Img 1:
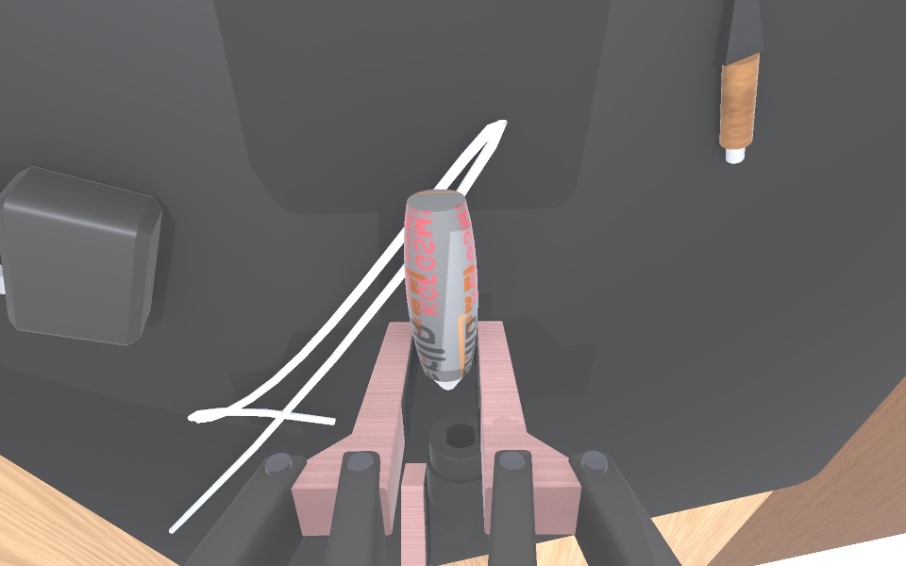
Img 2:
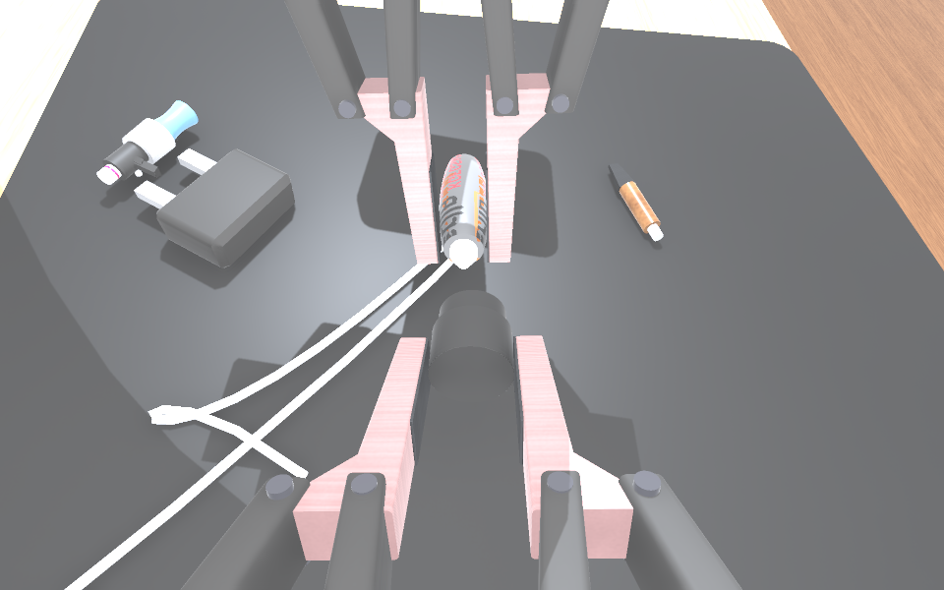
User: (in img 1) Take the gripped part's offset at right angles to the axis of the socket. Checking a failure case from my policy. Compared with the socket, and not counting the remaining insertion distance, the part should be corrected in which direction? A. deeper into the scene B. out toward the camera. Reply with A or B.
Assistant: A

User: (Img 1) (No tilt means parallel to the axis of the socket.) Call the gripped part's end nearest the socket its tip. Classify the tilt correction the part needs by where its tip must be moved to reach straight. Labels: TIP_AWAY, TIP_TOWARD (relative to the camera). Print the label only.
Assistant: TIP_TOWARD

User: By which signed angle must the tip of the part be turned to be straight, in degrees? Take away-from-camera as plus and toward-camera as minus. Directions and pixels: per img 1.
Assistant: -5°

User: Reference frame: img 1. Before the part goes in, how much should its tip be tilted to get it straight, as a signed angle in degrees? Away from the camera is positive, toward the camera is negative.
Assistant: -5°

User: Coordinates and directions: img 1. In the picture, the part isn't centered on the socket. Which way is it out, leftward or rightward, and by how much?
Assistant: Leftward, 3.3 mm
